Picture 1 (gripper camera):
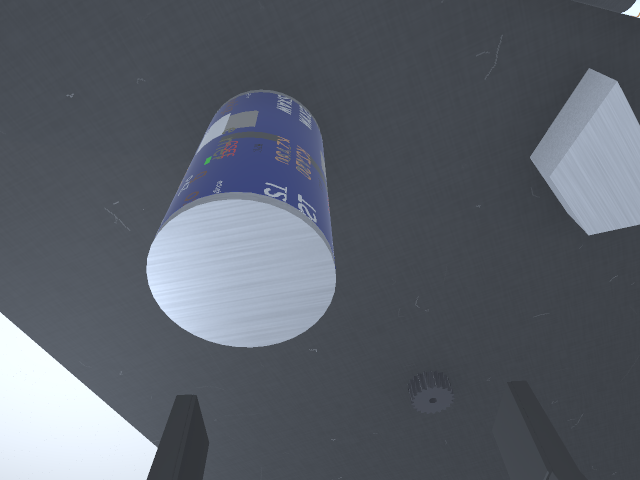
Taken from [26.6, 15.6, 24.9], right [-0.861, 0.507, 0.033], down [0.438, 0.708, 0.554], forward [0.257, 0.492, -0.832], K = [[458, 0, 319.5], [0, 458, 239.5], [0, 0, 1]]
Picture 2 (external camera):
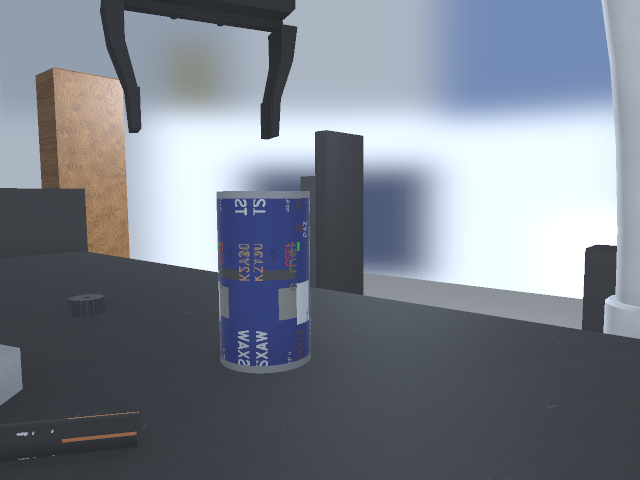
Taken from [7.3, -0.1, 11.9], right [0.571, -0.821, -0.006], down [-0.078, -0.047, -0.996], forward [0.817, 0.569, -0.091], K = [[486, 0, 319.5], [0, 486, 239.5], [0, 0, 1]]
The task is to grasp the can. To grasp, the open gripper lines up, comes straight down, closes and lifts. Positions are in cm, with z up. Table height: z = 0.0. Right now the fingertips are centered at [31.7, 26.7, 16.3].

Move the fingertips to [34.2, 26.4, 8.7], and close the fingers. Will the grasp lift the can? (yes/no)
no

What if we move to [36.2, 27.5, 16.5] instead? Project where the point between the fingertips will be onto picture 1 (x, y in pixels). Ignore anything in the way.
[244, 476]

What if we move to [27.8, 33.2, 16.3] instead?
[536, 471]

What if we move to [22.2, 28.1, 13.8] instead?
[634, 263]

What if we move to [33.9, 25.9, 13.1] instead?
[280, 347]
